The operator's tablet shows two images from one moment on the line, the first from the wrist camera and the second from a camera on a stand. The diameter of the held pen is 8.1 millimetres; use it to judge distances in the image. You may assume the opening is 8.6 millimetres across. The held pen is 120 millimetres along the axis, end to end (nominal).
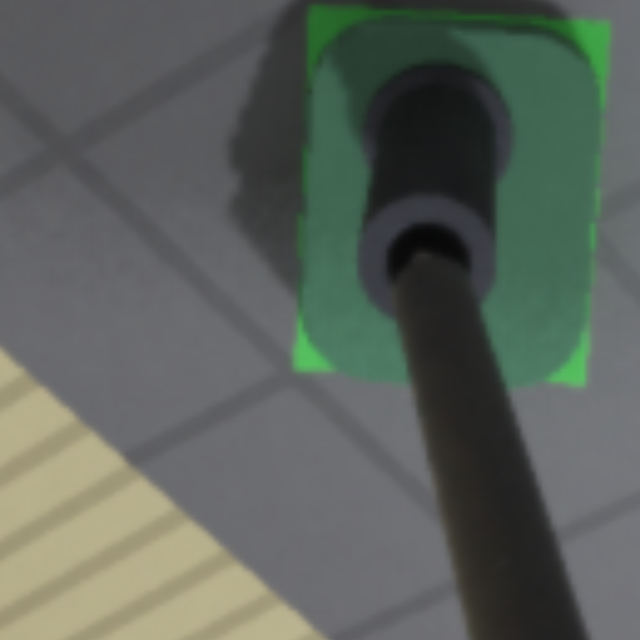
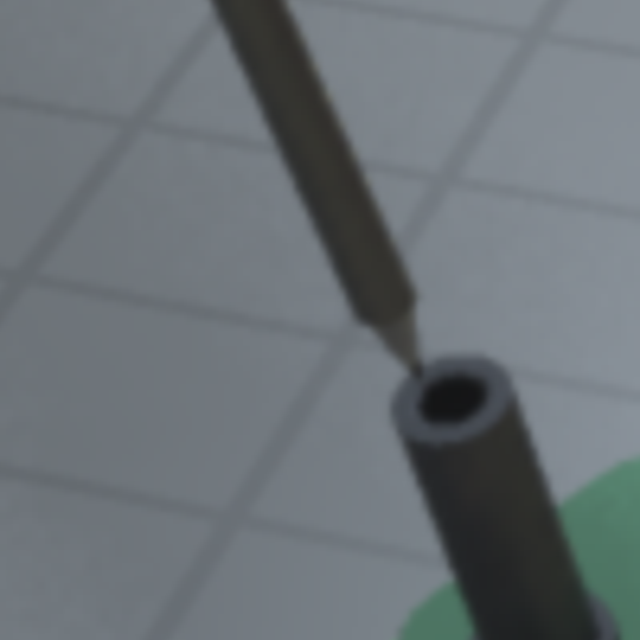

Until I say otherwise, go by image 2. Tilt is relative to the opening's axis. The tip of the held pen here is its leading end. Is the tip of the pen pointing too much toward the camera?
Yes
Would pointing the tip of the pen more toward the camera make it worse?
Yes
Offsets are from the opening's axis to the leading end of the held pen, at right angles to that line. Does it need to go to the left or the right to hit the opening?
right
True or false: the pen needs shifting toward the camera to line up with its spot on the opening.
False
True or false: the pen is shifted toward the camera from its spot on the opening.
True
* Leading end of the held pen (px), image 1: [421, 253]
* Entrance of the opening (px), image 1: [426, 262]
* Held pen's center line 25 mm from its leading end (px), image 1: [447, 348]
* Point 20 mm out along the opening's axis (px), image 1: [420, 334]
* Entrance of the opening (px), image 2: [451, 398]
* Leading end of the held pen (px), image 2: [419, 379]
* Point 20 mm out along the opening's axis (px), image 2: [406, 279]
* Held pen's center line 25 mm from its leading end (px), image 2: [347, 218]
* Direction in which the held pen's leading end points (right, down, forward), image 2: [0.41, 0.78, 0.47]
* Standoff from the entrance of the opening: 6.0 mm
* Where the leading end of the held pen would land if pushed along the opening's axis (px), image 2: [432, 414]
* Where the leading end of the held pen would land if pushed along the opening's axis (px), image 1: [423, 234]
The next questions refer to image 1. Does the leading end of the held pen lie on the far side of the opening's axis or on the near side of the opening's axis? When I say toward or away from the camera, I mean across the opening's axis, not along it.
Near side
